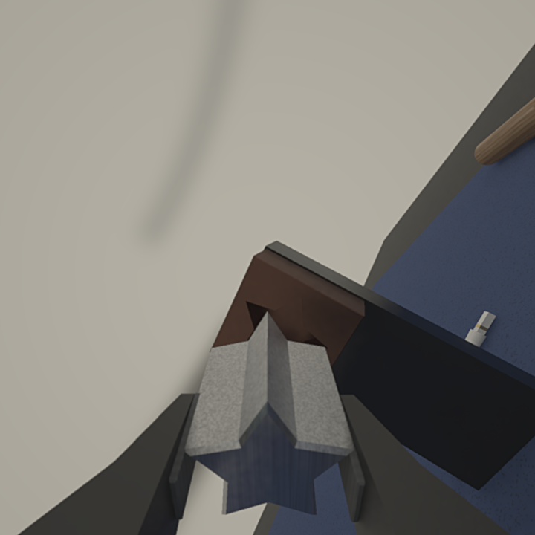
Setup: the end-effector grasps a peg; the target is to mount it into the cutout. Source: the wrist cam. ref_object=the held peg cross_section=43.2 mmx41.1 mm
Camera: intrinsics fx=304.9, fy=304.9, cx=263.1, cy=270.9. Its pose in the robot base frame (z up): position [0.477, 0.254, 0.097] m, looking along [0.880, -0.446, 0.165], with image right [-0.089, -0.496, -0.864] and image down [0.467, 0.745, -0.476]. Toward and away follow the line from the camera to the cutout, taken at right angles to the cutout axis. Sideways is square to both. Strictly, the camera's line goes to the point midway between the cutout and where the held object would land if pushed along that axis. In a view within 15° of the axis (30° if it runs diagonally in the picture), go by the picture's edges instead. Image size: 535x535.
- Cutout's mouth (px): (279, 336)
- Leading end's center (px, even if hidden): (268, 361)
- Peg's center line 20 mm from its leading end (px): (268, 399)
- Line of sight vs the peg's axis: 37.6°
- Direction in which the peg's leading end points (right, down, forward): [0.01, -0.36, 0.93]
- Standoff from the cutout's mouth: 34 mm
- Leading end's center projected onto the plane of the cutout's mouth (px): (287, 327)
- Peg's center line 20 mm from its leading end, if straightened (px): (251, 390)

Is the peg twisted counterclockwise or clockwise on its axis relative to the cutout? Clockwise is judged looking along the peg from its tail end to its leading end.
Counterclockwise

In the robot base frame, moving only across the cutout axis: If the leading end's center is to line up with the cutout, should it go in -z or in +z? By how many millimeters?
+z, 2 mm

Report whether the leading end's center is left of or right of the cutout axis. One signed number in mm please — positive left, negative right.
-1

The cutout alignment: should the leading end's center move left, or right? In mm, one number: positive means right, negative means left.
-1

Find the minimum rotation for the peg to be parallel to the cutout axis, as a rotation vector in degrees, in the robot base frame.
[13, 13, 1]

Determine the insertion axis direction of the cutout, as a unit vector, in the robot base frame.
[0.69, -0.72, 0.00]

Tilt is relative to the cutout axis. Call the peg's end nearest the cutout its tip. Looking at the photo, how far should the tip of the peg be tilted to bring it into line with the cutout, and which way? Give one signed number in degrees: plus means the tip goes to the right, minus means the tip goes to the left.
18.3°

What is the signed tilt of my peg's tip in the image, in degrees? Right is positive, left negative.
-18.3°

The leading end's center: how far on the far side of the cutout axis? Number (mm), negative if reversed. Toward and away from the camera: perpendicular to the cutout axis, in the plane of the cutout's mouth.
-6

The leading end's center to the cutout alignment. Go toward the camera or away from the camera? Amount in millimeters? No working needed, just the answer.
Away, 6 mm
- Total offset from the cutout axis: 6 mm
